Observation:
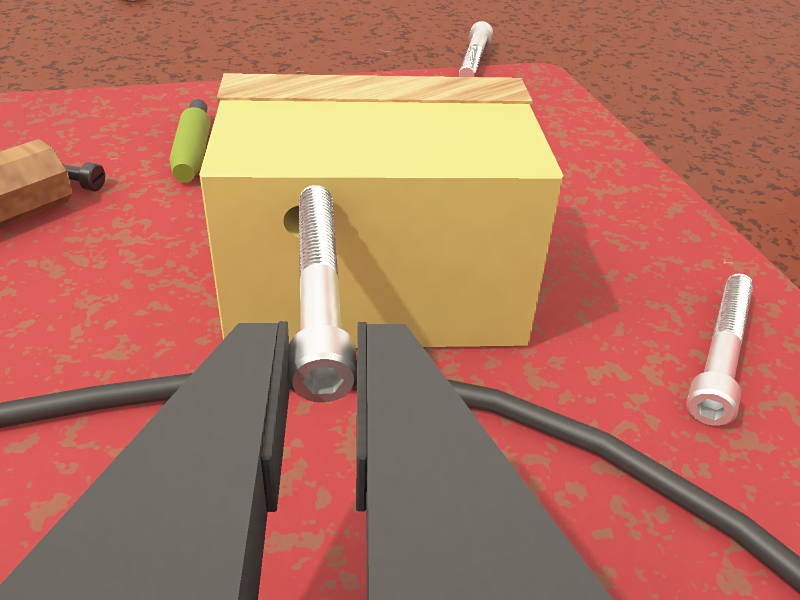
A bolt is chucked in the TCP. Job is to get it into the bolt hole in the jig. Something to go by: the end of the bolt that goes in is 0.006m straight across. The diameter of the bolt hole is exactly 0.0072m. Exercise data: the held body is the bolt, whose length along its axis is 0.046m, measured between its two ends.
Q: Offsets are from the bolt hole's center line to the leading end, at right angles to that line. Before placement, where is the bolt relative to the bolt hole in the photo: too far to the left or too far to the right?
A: It's too far to the right.
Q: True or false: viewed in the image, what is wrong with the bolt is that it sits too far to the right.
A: True
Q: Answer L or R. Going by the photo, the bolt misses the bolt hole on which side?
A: R
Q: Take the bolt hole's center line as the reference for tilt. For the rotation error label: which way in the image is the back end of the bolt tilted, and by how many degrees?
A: Right, 2°
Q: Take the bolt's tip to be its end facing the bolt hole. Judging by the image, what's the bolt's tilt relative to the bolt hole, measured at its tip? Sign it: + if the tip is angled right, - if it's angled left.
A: -2°
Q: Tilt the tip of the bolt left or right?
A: Right
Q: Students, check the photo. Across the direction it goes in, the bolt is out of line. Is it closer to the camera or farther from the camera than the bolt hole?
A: Closer
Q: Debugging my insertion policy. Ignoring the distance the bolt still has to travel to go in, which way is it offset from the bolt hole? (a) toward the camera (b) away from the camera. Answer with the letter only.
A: a
